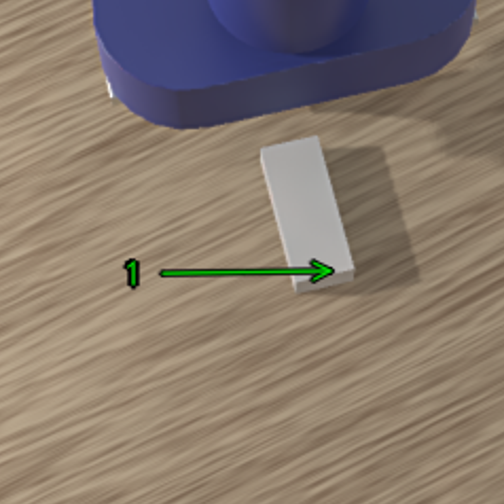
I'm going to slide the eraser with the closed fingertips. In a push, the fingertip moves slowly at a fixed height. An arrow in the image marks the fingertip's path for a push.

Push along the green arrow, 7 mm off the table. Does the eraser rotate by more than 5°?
Yes.
